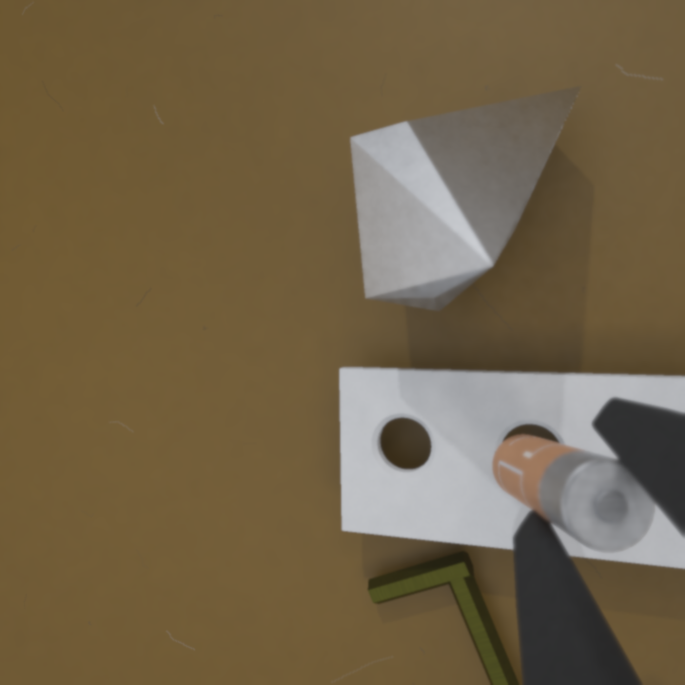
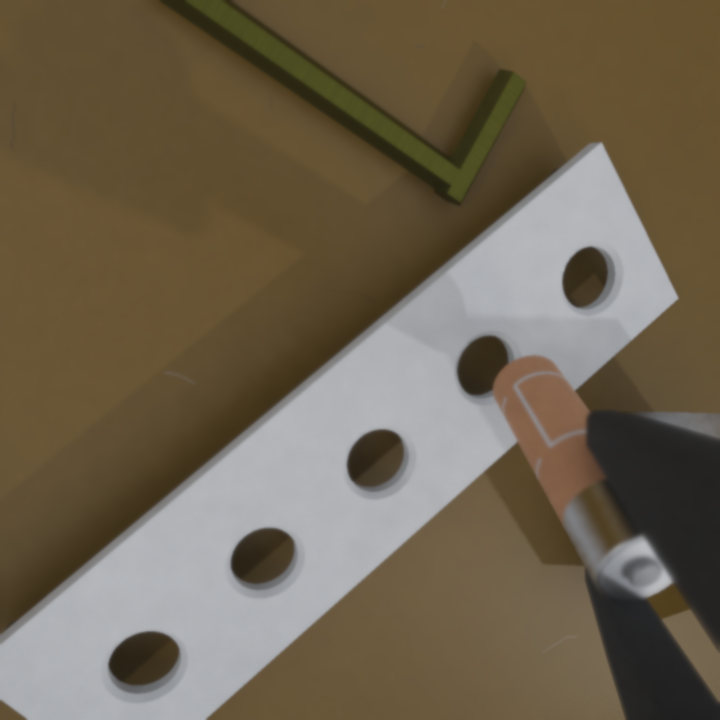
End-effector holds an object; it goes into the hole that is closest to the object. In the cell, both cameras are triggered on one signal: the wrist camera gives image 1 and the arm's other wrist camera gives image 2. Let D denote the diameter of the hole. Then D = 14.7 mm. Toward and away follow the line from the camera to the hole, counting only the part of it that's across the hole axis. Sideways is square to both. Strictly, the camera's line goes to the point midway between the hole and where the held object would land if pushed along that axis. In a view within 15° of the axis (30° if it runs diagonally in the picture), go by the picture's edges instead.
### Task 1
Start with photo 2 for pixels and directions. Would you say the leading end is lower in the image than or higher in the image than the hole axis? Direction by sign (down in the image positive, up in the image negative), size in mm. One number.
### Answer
-0.4

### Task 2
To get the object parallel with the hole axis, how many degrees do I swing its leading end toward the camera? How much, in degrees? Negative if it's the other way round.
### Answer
1

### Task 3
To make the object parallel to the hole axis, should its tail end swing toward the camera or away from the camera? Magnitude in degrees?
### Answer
1° away

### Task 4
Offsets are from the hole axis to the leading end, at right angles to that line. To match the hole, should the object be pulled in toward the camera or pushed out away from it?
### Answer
Pulled in

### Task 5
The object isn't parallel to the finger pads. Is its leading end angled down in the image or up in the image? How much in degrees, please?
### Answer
17° up

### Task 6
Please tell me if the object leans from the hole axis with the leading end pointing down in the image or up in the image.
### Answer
Up

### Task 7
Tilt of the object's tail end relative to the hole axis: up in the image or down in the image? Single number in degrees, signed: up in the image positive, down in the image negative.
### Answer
-21
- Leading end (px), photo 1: [523, 465]
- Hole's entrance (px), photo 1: [530, 454]
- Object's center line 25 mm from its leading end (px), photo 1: [557, 481]
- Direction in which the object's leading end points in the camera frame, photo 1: [0.00, 0.06, 1.00]
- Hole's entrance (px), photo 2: [489, 368]
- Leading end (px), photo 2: [525, 383]
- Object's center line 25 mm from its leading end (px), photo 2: [574, 461]
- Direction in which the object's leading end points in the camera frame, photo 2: [-0.15, -0.52, 0.84]
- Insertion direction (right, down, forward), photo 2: [-0.34, -0.23, 0.91]
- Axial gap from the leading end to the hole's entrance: 13.5 mm
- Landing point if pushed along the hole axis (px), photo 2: [492, 368]
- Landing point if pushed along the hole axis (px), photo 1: [527, 451]

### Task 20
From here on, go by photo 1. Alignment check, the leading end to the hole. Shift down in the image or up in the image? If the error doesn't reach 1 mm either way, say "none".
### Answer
none

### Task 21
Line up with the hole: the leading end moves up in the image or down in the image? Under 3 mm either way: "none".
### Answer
none
